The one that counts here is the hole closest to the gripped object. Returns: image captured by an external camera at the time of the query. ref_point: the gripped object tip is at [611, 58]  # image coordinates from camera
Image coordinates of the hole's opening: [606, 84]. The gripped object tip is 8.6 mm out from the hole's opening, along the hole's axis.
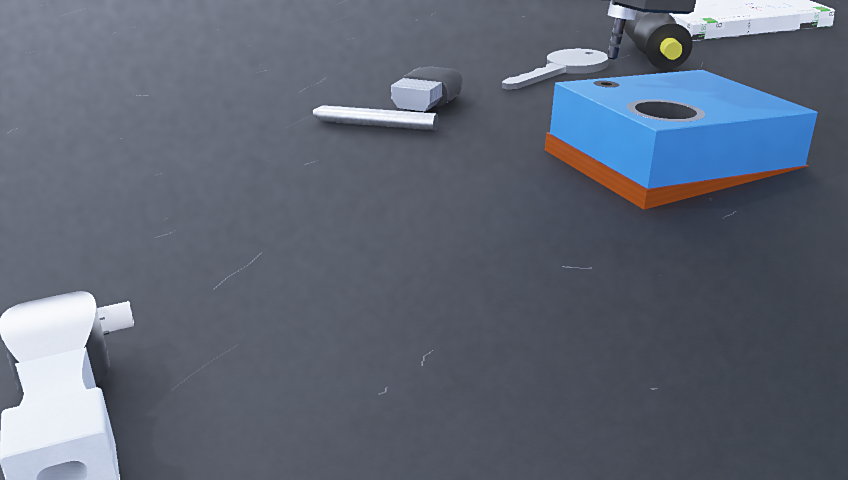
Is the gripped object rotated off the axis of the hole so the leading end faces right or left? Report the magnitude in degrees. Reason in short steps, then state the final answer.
Leading end at [611, 58]
10 mm back along its center line: [618, 28]
If it were straight, that would be at [615, 28]
The difference has a component of 2.9 px right
At about 3.05 px/mm, that's 2.9 / 3.05 = 1.0 mm
Its back end leans asin(1.0 / 10) = 6° that way, so its leading end points left
Answer: left, 6 deg
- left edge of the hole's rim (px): [600, 83]
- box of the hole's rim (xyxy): [600, 82, 612, 85]
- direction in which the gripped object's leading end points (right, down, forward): [-0.15, 0.92, 0.36]
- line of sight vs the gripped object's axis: 82 deg
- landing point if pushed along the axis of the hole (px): [608, 83]
